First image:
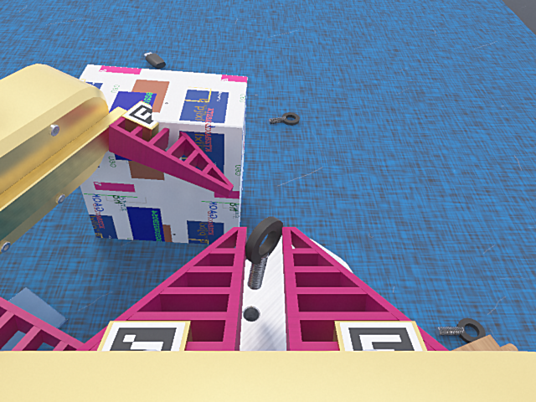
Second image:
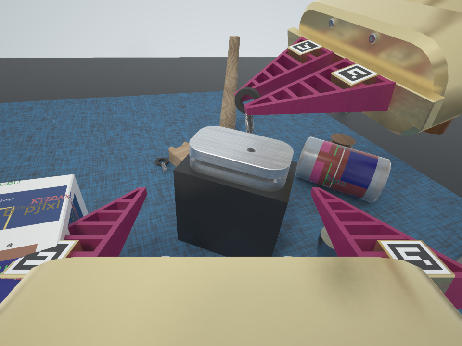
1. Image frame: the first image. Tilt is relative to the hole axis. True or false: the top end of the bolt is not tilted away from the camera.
False
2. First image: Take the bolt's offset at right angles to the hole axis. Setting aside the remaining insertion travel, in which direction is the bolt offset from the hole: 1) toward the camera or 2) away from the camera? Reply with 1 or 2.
2
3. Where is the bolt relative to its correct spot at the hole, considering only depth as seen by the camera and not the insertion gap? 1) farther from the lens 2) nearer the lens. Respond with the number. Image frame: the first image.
1
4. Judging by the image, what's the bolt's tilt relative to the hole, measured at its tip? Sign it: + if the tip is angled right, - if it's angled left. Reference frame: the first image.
-5°
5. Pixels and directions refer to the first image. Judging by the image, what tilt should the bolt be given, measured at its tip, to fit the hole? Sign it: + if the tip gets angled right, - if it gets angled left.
5°
